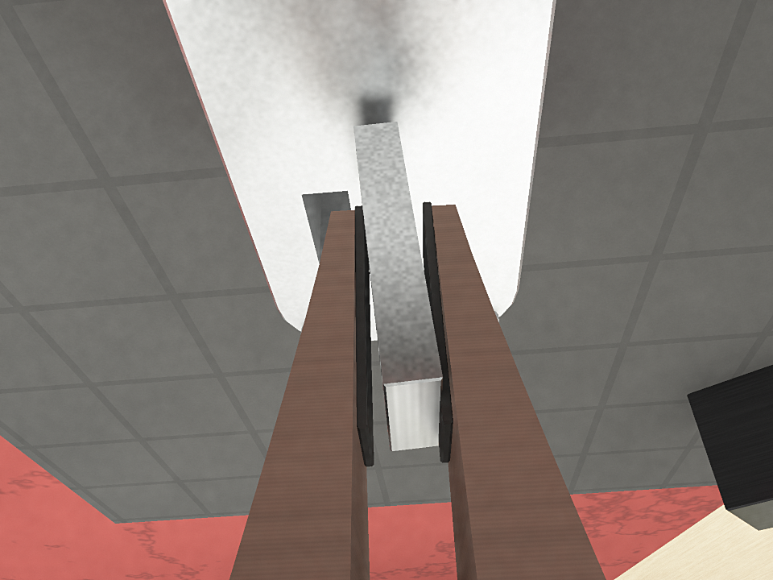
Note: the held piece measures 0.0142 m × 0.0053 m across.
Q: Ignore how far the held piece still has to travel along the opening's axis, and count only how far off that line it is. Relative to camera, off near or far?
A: Near

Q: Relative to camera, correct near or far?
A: Far

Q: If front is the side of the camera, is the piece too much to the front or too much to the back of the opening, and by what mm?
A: Too much to the front, 15 mm.

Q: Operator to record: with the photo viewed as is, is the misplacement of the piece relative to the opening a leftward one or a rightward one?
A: Rightward

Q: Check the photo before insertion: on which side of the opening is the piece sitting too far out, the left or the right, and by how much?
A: The right, 6 mm

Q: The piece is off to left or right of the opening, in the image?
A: Right

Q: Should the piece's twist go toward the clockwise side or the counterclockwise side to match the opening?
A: counterclockwise

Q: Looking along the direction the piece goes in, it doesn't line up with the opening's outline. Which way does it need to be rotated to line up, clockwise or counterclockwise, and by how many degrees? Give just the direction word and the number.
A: counterclockwise 2

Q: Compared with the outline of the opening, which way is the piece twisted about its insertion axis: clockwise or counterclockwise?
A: It's twisted clockwise.

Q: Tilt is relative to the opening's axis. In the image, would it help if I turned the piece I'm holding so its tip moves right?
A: Yes
